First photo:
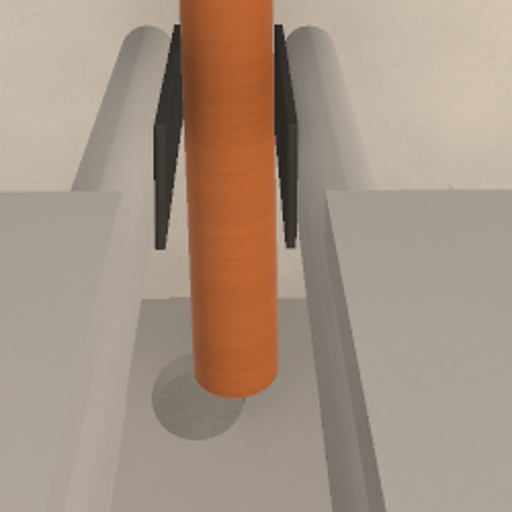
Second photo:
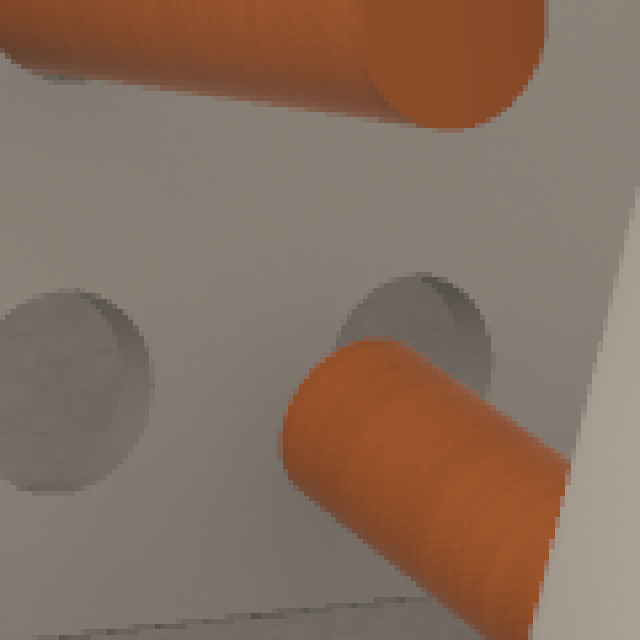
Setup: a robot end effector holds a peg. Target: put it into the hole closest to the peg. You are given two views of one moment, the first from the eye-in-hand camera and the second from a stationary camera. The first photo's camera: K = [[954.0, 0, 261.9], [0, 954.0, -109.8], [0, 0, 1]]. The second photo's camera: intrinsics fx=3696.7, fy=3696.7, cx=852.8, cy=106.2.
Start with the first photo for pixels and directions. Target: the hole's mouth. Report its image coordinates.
(198,394)
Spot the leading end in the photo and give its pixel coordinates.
(236,366)
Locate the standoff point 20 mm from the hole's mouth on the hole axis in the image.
(197,318)
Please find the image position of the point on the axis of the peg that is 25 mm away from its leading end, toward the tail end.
(232,240)
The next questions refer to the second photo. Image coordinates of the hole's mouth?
(412,370)
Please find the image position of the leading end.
(358,421)
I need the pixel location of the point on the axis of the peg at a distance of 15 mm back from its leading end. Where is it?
(456,495)
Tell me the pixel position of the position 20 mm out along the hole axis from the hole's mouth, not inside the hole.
(545,402)
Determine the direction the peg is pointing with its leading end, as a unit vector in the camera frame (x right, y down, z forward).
[-0.62, -0.34, 0.71]
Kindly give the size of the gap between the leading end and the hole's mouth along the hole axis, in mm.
2.2 mm
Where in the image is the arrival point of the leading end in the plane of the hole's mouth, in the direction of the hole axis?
(345,417)
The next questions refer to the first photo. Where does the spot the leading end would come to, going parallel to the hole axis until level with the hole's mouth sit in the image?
(236,374)
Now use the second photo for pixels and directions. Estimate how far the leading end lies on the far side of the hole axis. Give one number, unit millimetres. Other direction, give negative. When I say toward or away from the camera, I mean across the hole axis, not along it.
-5.3
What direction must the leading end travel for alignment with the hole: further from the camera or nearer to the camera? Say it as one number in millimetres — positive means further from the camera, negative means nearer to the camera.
5.3
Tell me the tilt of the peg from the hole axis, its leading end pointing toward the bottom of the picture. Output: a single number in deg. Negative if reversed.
-14.5
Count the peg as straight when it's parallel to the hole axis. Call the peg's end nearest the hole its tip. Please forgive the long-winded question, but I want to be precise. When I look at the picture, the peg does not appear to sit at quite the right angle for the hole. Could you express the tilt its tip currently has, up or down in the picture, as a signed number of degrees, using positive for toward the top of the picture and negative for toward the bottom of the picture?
+14.5°
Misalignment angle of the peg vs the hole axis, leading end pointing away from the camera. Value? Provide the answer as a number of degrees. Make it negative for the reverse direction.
-5.8
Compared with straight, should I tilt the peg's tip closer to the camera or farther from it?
Farther from the camera.
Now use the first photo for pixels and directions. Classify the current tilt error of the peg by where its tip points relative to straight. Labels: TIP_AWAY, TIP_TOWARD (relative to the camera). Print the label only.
TIP_TOWARD
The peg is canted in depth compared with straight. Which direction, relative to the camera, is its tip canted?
Toward the camera
